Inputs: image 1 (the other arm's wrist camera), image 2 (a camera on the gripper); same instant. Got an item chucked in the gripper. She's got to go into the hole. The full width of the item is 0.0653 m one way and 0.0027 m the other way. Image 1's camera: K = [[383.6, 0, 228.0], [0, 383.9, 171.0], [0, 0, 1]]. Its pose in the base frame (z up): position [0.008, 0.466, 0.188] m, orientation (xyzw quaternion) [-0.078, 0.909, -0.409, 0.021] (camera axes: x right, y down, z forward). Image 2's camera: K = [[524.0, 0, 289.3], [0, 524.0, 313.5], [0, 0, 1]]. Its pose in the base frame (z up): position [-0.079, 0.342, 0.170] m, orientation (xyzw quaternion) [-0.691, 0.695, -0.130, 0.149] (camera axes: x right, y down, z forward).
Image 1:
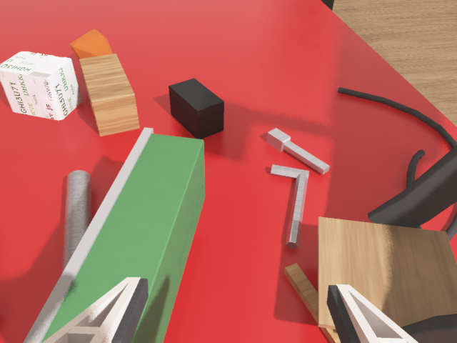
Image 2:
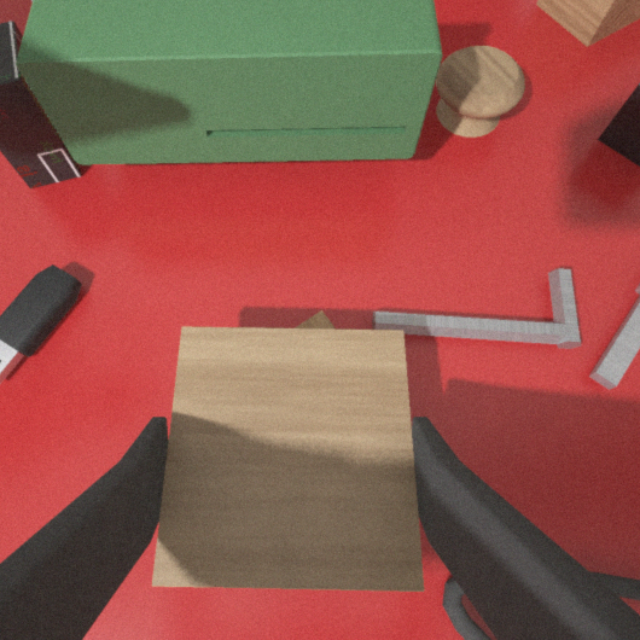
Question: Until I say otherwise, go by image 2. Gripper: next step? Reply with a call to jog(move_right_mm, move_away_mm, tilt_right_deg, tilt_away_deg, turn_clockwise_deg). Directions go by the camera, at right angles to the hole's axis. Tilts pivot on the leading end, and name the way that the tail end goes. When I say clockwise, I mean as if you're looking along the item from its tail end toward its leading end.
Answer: jog(4.7, -8.2, 1, 2, -2)
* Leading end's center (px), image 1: (318, 264)
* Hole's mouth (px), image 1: (189, 228)
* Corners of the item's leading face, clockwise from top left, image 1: (318, 216), (318, 323), (317, 326), (317, 220)
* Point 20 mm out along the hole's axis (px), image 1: (227, 234)
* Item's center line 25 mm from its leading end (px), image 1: (369, 271)
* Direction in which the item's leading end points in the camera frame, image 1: [-0.98, -0.10, 0.14]
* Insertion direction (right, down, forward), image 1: [-0.99, -0.12, 0.10]
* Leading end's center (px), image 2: (292, 329)
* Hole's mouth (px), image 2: (305, 131)
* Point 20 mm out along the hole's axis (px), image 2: (306, 181)
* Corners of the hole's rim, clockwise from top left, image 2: (205, 130), (406, 126), (404, 133), (207, 137)
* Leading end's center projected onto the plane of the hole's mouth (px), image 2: (292, 148)
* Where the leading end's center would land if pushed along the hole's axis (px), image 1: (188, 245)
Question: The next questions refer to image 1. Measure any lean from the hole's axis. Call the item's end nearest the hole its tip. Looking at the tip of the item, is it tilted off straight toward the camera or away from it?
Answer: Away
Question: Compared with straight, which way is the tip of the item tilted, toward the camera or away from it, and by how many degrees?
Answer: Away from the camera, 3°
